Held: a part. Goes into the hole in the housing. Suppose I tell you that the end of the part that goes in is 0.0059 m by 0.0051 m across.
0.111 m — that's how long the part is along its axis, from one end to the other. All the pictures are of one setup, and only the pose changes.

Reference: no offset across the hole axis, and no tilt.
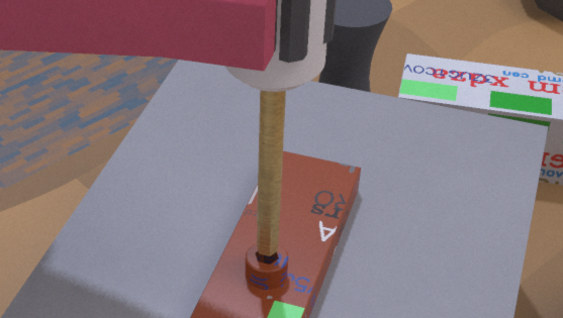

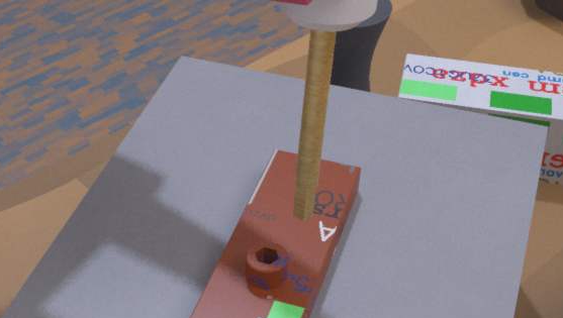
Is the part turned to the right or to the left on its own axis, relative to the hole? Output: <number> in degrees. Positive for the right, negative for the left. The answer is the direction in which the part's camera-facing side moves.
-12.3

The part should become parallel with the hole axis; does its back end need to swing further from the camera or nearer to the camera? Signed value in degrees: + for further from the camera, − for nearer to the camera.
-6.7

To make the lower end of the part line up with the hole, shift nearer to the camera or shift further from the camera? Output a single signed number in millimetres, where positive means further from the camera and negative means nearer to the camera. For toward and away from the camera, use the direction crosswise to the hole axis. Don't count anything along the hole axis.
-7.2

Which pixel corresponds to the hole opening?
(266, 255)

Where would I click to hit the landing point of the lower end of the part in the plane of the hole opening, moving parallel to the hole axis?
(301, 238)

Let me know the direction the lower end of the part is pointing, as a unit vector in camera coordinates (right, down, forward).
[-0.03, 0.79, 0.62]

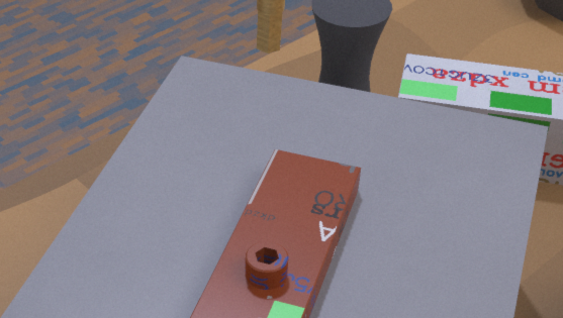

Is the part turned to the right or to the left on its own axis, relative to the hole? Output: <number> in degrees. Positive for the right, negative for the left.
-15.8

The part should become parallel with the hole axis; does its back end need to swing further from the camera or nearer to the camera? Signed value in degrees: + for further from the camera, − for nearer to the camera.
3.7

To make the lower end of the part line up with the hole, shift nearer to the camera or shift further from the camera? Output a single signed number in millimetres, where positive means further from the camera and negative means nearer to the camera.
0.2

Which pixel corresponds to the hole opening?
(266, 255)

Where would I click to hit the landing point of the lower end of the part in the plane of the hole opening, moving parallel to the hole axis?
(261, 256)

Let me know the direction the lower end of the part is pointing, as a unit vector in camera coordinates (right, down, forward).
[0.00, 0.67, 0.75]

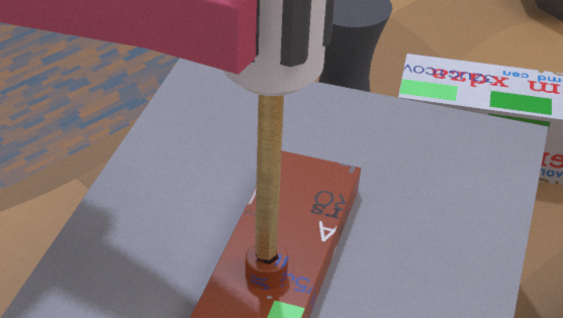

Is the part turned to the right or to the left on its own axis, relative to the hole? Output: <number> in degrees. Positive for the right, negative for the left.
3.4

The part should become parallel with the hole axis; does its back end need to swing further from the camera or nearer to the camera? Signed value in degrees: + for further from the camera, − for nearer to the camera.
0.0

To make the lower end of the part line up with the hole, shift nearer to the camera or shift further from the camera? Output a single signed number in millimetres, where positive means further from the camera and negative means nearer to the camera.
1.2

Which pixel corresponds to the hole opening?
(266, 255)

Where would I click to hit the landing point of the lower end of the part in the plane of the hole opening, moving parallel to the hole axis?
(265, 258)

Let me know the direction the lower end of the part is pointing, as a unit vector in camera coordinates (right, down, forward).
[0.01, 0.71, 0.70]

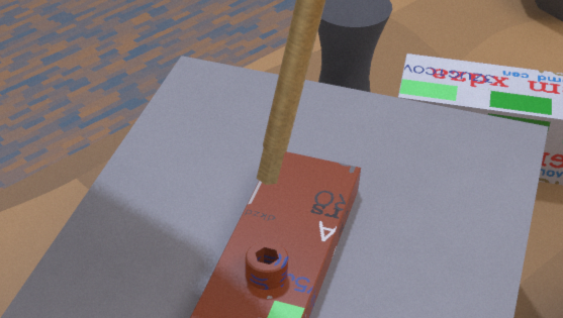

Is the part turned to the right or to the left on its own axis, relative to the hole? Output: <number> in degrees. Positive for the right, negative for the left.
-22.1

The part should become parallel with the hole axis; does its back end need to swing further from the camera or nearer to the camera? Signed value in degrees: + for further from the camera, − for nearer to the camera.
0.7

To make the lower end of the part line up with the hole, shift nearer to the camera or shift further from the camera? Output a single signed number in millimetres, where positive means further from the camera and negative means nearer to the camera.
3.3

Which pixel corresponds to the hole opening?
(266, 255)

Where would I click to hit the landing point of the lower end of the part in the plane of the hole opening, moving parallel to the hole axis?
(264, 264)

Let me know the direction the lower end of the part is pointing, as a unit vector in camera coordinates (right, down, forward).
[-0.14, 0.69, 0.71]

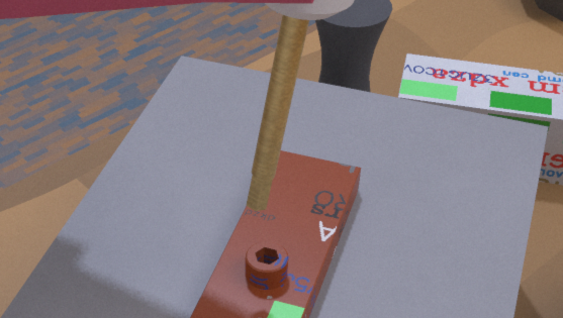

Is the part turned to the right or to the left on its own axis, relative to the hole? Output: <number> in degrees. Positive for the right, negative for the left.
-19.4

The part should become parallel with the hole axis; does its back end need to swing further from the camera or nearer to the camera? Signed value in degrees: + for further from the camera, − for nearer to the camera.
-3.4

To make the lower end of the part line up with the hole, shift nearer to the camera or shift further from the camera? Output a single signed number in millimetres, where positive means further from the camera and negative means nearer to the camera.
1.2

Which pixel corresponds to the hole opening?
(266, 255)

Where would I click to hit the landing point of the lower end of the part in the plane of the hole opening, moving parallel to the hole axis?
(255, 258)

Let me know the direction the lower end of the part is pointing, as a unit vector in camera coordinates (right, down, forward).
[-0.13, 0.74, 0.66]

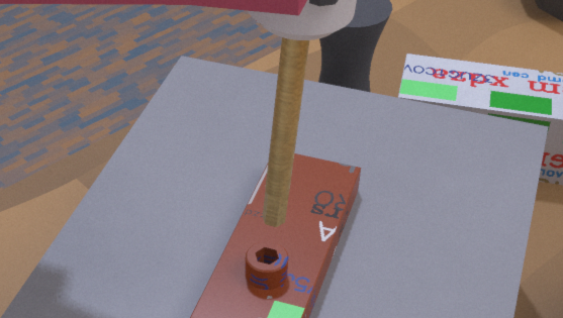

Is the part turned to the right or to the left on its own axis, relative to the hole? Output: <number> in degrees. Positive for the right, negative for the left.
0.0

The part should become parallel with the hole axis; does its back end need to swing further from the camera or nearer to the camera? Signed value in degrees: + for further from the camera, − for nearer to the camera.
-1.2

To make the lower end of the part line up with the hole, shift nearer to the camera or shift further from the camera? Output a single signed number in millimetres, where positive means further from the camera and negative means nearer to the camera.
5.6

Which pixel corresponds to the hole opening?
(266, 255)

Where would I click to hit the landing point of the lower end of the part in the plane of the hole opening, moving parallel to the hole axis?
(271, 271)

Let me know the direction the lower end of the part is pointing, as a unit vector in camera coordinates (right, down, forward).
[-0.05, 0.72, 0.69]
